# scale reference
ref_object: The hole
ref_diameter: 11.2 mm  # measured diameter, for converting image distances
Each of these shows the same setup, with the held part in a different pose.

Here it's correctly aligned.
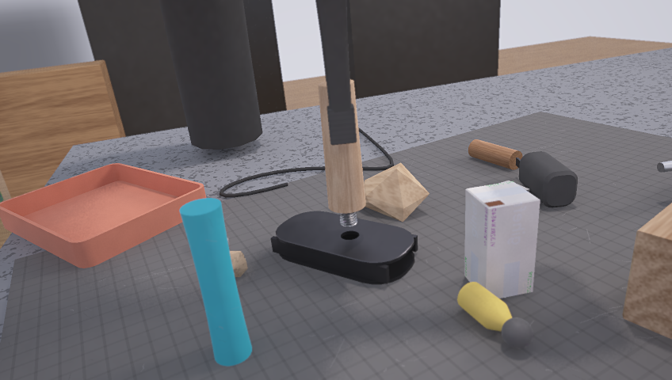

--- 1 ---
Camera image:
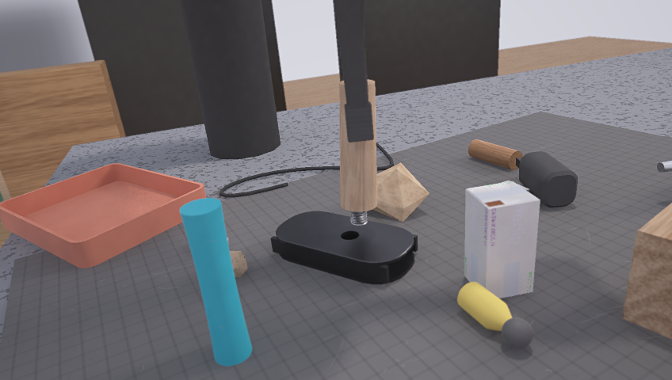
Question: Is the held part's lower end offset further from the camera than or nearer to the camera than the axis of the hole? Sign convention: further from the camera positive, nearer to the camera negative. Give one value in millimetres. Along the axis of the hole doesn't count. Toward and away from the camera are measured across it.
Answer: 2.7
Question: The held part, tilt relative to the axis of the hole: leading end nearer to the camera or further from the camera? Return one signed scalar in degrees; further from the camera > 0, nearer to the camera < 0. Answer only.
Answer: 0
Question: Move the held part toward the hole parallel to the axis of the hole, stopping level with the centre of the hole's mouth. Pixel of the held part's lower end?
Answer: (359, 232)

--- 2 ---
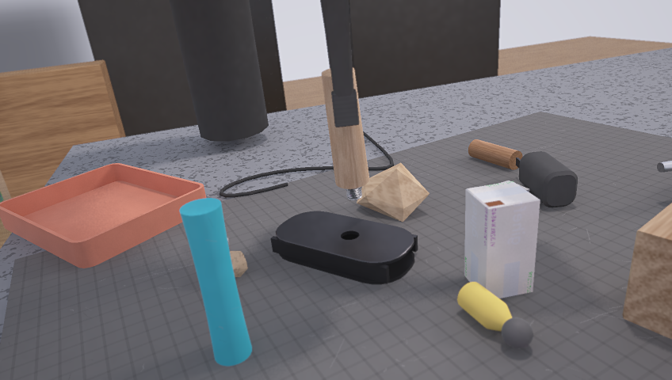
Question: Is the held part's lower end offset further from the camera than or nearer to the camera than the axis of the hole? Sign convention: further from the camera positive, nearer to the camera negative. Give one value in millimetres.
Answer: 31.7
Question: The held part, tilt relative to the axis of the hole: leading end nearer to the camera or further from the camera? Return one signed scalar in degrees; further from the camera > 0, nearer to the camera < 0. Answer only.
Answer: 7
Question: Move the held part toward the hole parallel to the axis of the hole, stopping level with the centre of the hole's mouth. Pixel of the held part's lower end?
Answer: (355, 211)

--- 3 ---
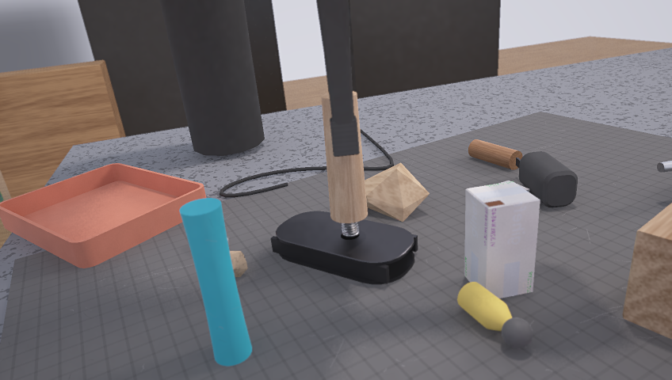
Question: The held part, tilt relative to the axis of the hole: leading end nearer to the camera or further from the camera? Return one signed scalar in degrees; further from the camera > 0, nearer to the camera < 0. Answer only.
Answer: 0
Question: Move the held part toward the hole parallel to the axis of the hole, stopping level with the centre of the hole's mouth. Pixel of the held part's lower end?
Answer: (350, 235)

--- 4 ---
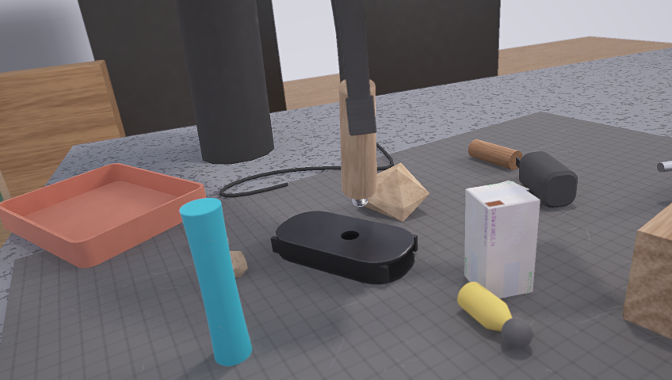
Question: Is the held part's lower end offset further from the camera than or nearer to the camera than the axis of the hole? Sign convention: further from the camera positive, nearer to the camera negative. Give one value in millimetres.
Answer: 24.2
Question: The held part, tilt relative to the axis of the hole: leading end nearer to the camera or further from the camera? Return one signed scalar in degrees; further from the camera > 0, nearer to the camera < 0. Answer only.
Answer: 19
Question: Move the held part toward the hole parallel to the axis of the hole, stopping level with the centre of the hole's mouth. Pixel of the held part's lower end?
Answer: (360, 216)

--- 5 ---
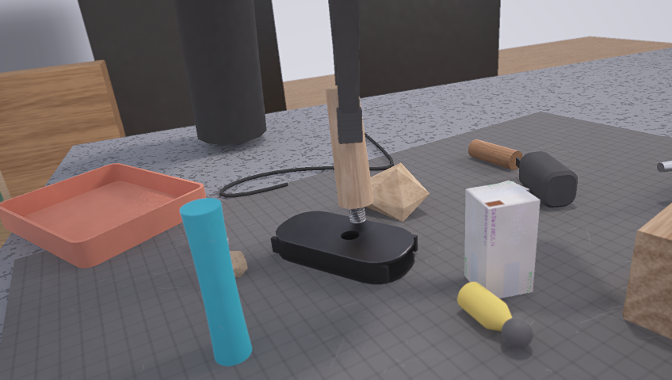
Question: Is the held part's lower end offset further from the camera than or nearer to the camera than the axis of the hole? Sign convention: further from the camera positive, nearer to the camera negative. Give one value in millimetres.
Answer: 14.6
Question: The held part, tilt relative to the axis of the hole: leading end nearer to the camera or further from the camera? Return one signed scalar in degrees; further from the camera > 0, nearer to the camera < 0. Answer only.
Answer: -5
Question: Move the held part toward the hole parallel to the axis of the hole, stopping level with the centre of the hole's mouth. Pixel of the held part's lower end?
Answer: (358, 223)
